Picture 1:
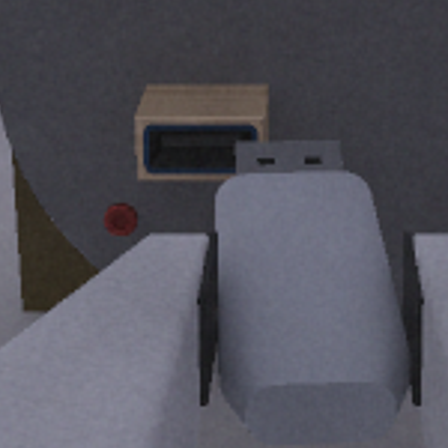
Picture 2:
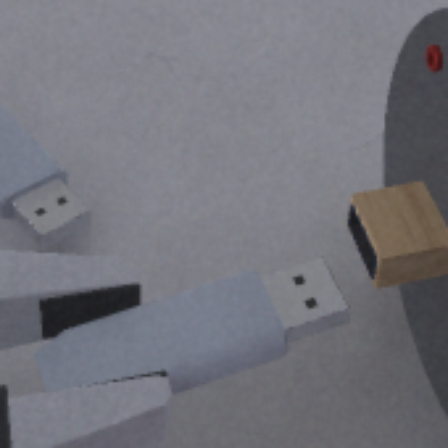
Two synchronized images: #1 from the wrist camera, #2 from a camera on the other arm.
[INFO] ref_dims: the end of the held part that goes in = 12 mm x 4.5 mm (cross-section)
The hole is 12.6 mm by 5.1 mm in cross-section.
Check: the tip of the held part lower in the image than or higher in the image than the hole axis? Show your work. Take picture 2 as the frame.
Tip at (336, 289), hole at (362, 241)
Gap along the axis ≈ 8.8 mm
Pushed straight in, it lands at (383, 279)
Its miss has a component of 41.4 px down in the image
Scale that way ≈ 5.66 px/mm
Offset = 41.4 / 5.66 = 7.3 mm
Final answer: Lower
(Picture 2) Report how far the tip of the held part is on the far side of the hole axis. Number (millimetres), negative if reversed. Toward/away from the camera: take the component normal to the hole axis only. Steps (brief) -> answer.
Picture 2: tip at (336, 289), hole at (362, 241)
Picture 1: tip at (286, 157), hole at (200, 149)
Let g be the gap along the axis, d the offset away from picture 2's camera, and s the offset downward in picture 2
s ≈ 7.3 mm
In picture 2 it looks 5.9 mm out along the axis: 0.95 g + 0.3 d - 0.01 s = 5.9
In picture 1 it looks -1.2 mm out along the axis: 0.32 g + 0.86 d + 0.39 s = -1.2
Solving: g = 8.8 mm, d = -8.0 mm
Final answer: -8.0
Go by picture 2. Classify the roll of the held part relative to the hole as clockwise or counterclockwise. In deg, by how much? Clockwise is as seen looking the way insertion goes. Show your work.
Across its tip, its midline runs from (322, 263) to (349, 315)
Matched to the hole, that would run from (322, 263) to (349, 315)
So it's rolled about 0°
Final answer: 0°
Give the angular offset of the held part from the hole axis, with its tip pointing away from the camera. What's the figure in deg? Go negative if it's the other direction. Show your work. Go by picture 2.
If it were straight, the held part would be seen about 74° from end-on
It's seen about 77° from end-on
Its tail end leans 77 - 74 = 3° away from the camera, so its tip points towards the camera
Final answer: -3
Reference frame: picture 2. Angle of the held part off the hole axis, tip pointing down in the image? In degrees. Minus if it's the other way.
-7
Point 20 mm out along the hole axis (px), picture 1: (187, 207)
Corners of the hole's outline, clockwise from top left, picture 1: (148, 129), (252, 129), (252, 169), (149, 169)
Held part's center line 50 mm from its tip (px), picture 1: (319, 403)
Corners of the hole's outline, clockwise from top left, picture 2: (352, 206), (375, 258), (372, 276), (349, 225)
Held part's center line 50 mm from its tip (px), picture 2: (54, 384)
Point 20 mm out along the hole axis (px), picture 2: (255, 262)
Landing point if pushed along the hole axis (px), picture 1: (287, 134)
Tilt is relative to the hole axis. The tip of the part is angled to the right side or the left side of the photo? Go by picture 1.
It is angled to the left side.
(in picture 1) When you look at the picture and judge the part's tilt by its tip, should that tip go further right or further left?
The tip should go further right.
